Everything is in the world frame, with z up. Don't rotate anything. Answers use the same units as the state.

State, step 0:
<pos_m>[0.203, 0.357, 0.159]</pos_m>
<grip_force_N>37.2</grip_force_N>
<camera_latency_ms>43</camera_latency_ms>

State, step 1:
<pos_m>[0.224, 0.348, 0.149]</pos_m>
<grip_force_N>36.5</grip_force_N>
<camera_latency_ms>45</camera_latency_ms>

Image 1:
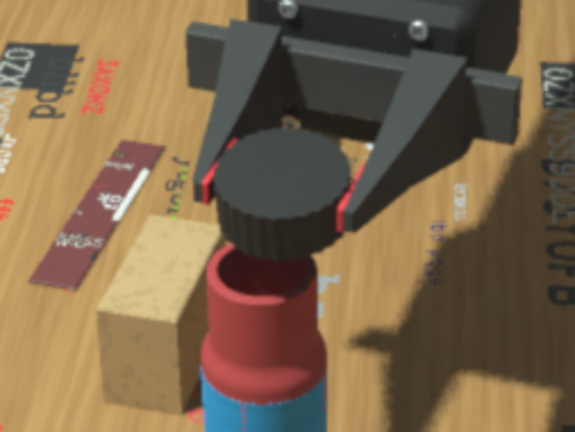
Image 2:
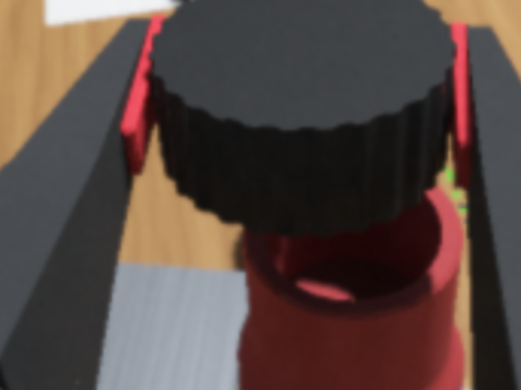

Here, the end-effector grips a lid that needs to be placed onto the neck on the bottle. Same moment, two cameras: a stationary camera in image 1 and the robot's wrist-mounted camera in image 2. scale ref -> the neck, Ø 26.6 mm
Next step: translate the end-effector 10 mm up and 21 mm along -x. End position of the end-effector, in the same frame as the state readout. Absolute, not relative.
[0.203, 0.348, 0.159]

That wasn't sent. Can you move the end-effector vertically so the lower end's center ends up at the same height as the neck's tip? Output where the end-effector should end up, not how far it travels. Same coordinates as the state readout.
[0.224, 0.348, 0.133]
